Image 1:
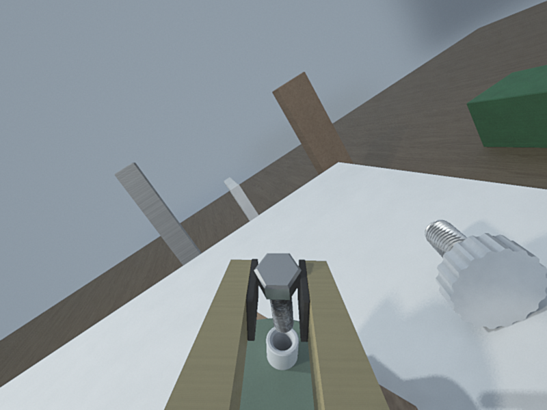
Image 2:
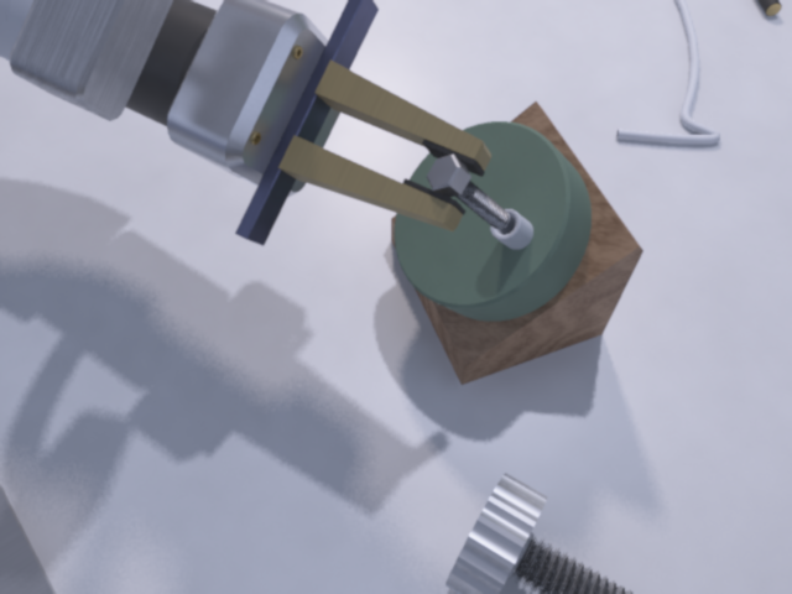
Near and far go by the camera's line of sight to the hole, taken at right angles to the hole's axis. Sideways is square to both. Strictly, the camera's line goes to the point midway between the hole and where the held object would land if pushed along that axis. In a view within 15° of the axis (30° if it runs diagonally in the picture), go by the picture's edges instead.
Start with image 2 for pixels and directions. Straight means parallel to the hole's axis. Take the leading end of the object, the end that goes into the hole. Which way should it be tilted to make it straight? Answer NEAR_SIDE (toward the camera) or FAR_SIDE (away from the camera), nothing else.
FAR_SIDE

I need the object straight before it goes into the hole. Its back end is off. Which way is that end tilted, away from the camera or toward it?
Away from the camera.

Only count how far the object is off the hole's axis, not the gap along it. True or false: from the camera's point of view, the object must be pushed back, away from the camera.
True

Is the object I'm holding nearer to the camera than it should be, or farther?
It's nearer than it should be.

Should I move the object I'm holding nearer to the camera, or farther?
I should move it farther.

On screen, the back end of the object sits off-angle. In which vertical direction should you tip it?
Down

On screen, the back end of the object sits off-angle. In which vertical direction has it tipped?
Up
